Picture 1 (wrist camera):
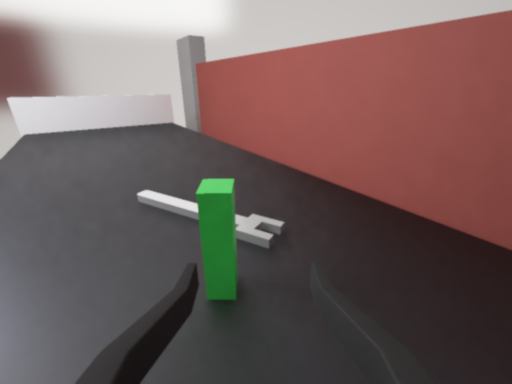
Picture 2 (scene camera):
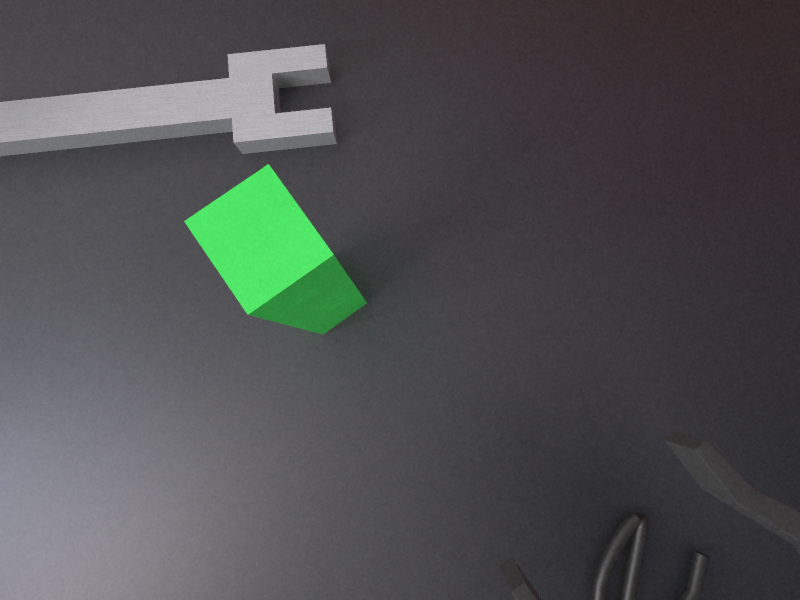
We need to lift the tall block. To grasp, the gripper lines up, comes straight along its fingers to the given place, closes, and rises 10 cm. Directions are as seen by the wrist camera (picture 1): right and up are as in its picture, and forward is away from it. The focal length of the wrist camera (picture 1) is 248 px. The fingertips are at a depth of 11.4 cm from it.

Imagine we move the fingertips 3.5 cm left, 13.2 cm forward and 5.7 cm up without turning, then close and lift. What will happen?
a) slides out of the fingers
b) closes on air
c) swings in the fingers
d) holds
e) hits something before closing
d
